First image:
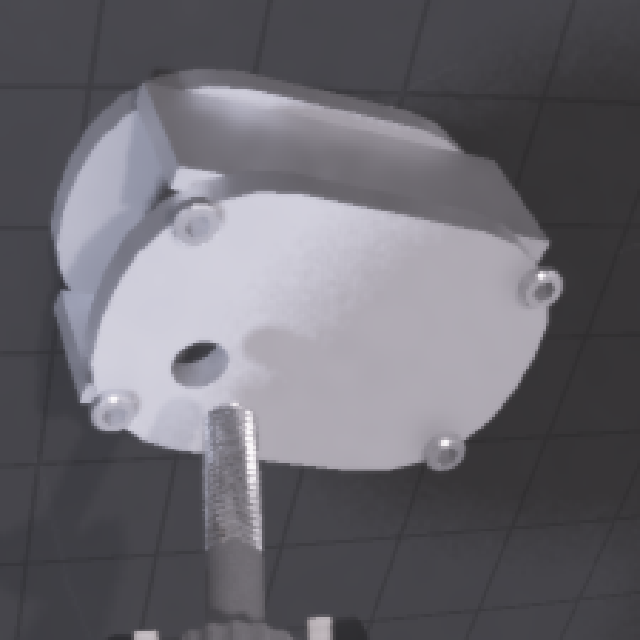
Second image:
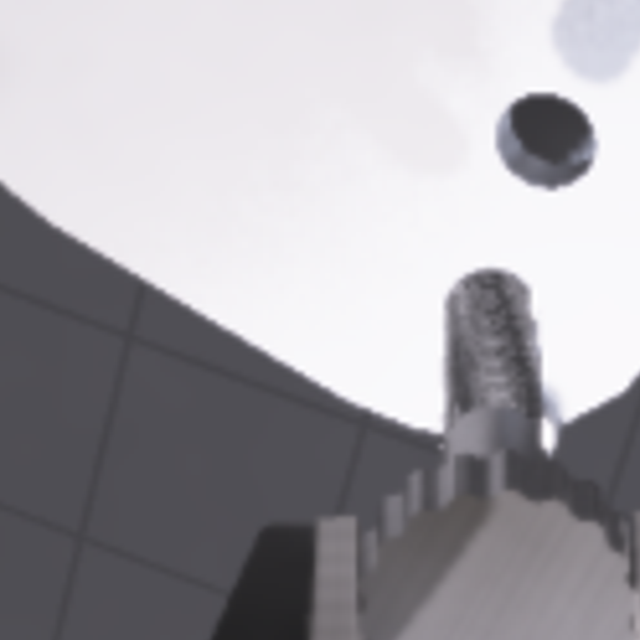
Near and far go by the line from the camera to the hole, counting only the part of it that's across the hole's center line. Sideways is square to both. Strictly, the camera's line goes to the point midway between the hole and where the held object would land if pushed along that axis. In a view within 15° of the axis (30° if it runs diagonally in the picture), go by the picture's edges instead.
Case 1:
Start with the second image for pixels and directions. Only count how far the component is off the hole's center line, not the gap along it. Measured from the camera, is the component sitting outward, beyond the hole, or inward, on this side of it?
Outward

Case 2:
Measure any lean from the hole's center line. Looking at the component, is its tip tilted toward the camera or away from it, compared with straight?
away

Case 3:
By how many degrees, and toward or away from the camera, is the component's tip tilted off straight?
7 degrees, away from the camera.

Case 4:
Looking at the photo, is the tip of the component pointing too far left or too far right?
It's pointing too far left.

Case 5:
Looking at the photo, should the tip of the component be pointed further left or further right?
It should be pointed further right.
